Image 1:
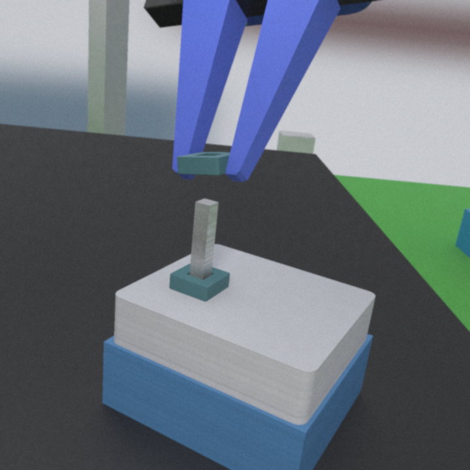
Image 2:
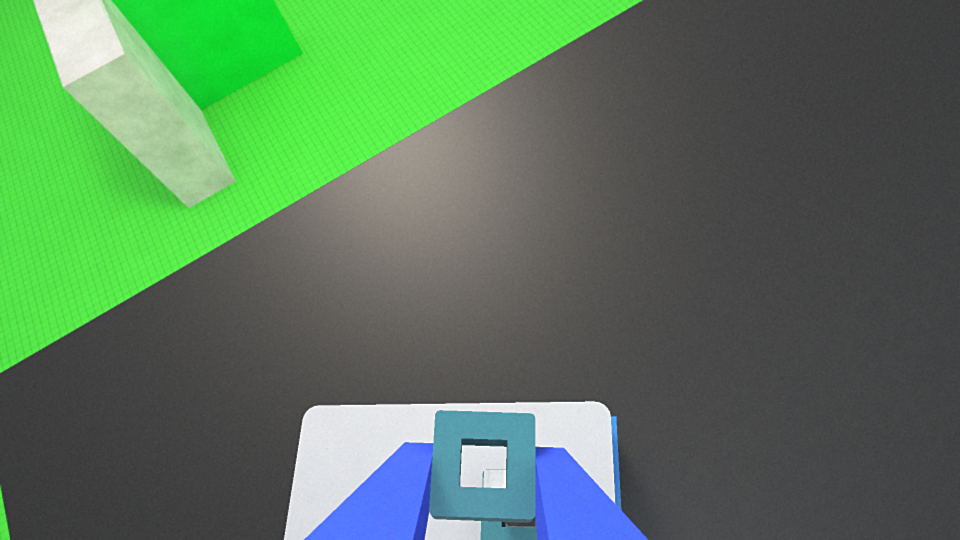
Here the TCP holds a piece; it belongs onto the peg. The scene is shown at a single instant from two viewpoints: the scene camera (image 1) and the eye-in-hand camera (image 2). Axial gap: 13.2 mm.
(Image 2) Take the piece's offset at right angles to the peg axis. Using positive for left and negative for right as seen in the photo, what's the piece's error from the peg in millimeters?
+1.1 mm

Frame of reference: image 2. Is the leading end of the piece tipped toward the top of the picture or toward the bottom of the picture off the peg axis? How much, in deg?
2° up

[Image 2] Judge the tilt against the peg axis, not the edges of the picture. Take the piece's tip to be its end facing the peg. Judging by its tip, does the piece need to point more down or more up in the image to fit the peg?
down

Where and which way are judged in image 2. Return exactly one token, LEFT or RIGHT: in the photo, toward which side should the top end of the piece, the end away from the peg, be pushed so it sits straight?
LEFT

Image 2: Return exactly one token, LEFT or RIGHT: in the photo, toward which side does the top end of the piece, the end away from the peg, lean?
RIGHT

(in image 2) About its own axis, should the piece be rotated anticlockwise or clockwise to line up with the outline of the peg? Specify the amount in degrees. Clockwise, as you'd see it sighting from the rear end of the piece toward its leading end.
0°

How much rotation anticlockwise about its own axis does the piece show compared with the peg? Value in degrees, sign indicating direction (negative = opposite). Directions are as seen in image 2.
0

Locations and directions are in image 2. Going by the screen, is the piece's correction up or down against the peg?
The correction is down on the screen.

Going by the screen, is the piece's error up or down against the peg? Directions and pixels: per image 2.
The error is up on the screen.
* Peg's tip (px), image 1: x=207, y=202
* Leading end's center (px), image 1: x=210, y=171
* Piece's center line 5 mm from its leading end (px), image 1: x=210, y=159
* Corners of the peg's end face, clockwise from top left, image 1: x=195, y=201, x=204, y=198, x=218, y=202, x=209, y=205
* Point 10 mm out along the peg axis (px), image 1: x=209, y=178
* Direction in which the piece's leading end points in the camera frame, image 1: [0.04, 0.97, 0.24]
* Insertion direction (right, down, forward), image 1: [-0.10, 0.93, 0.35]
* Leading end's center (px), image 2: x=483, y=468
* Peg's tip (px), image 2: x=499, y=486
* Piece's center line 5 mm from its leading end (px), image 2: x=483, y=464
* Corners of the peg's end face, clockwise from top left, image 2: x=484, y=469, x=515, y=470, x=515, y=503, x=482, y=503
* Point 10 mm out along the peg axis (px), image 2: x=491, y=477
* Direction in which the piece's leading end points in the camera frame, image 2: [0.00, 0.43, 0.90]
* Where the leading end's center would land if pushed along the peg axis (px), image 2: x=494, y=481
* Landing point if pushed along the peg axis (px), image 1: x=207, y=203

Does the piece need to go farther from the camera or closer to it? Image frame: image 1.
Farther from the camera, by 1.5 mm.

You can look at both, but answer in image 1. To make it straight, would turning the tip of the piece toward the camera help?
No

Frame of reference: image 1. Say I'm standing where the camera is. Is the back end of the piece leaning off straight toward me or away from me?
Away
